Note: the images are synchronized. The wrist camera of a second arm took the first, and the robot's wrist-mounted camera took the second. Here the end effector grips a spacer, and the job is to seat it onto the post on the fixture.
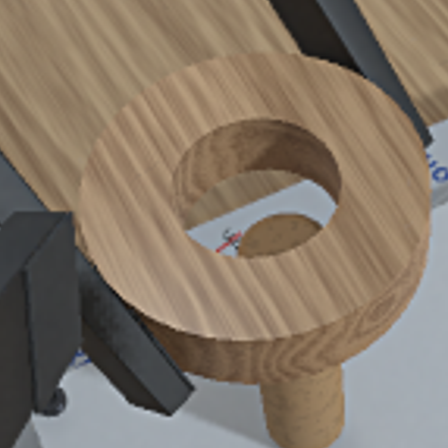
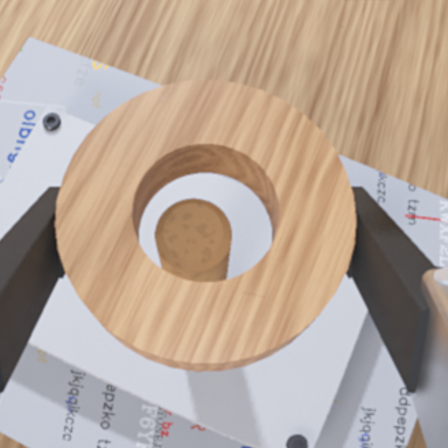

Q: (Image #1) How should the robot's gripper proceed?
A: It's lined up and straight, so push it straight on.
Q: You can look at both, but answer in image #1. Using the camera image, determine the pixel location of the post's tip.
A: (284, 246)
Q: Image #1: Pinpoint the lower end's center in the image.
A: (263, 235)
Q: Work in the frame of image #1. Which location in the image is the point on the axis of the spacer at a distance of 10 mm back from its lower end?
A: (258, 200)
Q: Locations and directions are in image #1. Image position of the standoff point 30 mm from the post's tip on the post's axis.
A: (271, 136)
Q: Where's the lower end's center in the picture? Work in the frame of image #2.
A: (205, 234)
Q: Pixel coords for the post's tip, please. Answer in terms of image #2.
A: (193, 231)
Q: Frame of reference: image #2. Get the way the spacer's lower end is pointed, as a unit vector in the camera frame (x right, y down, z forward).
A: [0.00, 0.39, 0.92]
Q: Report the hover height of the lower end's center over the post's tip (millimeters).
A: 5 mm
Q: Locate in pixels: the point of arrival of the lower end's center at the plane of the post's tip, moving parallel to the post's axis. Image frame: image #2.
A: (205, 241)
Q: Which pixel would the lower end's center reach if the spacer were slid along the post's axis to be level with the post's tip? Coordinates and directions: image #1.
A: (265, 250)
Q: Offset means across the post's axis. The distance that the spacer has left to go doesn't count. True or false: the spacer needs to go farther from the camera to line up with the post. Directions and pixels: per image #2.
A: True
